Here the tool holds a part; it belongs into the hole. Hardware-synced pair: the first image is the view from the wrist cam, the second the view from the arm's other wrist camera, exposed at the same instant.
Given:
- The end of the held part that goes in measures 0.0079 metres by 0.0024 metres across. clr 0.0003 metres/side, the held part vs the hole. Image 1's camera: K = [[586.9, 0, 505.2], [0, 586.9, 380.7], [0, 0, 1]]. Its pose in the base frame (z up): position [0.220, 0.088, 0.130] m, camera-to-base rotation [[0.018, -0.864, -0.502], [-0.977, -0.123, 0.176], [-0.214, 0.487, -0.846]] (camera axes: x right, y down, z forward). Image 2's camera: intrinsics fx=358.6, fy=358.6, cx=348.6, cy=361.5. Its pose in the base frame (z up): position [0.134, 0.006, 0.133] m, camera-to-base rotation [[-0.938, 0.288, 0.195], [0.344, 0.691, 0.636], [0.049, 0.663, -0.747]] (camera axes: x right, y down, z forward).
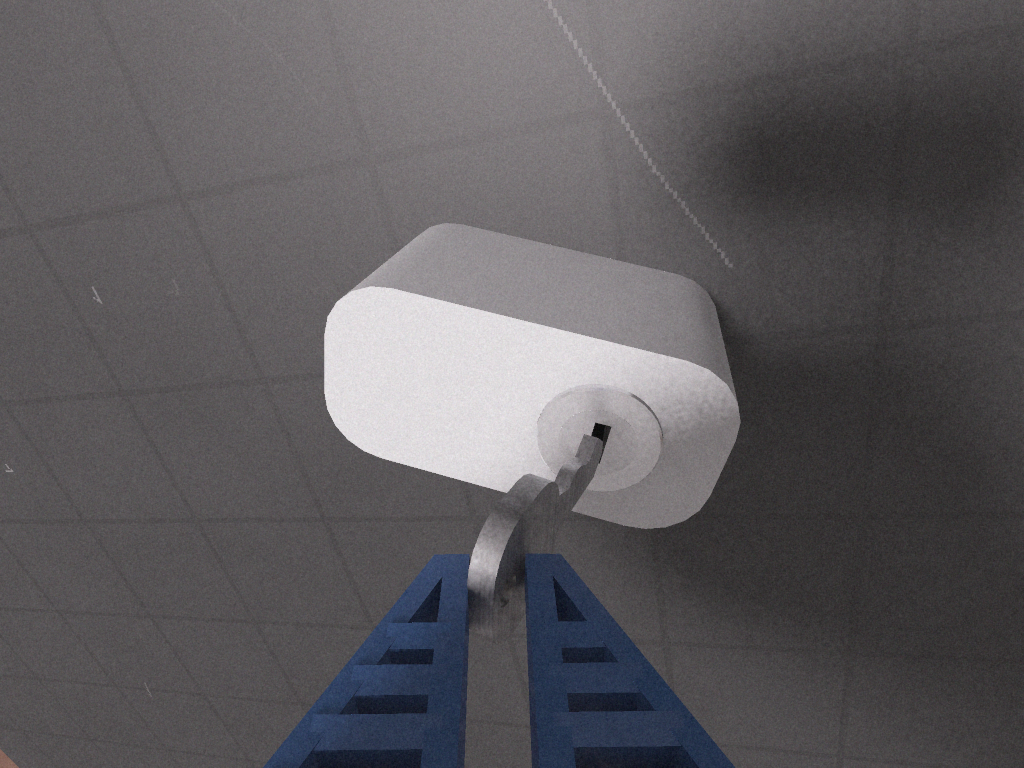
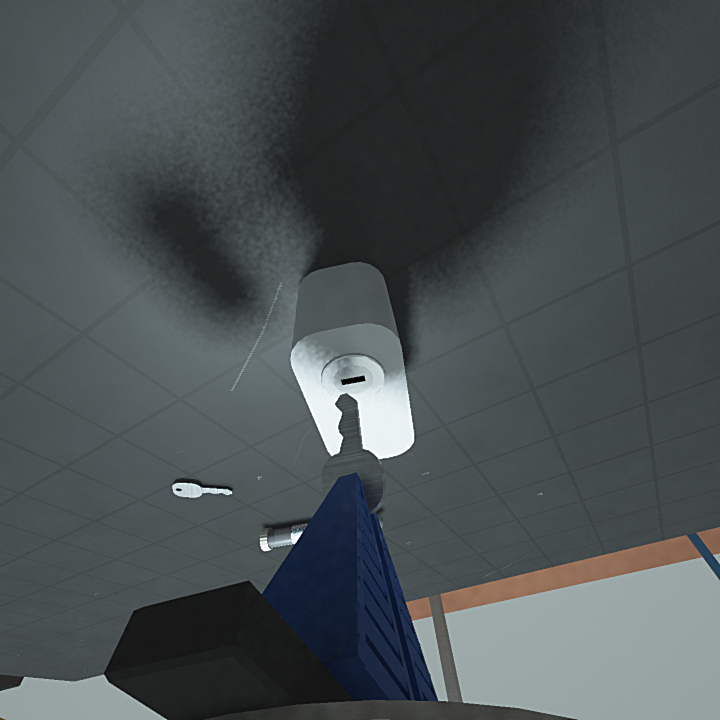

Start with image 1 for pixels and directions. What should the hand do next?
Swing the part's back end 15° right and 3° away from the camera, pivoting on its leading end. Turn it 9° clockwise, as seen from its back end. Move the part 3.4 mm away from the camera. Then guide it straight in.
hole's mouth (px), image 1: (597, 443)
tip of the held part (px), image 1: (595, 446)
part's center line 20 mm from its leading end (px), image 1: (545, 515)
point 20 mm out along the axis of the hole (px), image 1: (586, 522)
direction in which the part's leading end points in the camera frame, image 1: [0.47, -0.39, 0.79]
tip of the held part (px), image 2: (344, 395)
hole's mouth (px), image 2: (353, 380)
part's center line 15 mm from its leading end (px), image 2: (348, 437)
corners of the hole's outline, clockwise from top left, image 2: (340, 379), (364, 375), (365, 381), (342, 385)
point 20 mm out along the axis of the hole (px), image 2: (357, 426)
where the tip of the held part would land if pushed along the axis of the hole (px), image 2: (344, 383)
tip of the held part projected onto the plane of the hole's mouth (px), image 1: (598, 427)
